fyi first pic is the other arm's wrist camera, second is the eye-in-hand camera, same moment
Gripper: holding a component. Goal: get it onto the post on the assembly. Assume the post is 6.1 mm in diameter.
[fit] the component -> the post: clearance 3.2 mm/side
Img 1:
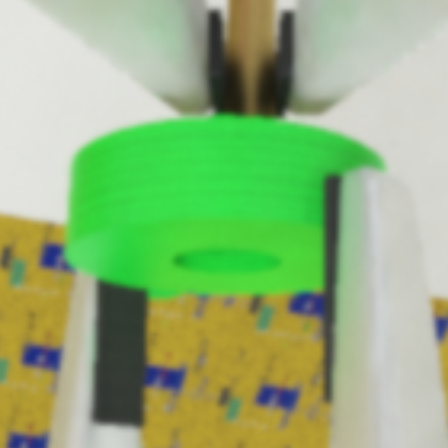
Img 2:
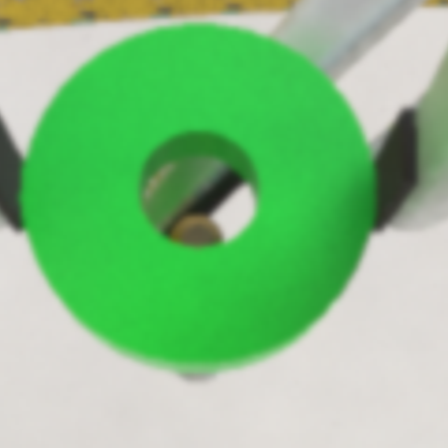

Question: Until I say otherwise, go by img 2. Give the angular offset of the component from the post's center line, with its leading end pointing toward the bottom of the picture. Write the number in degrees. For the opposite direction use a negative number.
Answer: +0.1
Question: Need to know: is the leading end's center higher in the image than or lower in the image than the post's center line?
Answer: higher
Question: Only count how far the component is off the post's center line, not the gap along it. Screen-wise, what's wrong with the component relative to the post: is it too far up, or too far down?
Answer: It's too far up on the screen.
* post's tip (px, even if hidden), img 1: (248, 176)
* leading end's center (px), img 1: (228, 171)
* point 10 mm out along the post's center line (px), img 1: (247, 258)
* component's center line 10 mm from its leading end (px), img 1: (227, 255)
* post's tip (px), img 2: (197, 240)
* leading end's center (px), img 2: (198, 210)
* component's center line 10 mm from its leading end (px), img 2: (198, 190)
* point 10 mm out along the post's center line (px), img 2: (197, 221)
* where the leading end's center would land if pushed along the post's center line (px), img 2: (198, 210)
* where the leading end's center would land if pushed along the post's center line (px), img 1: (228, 169)
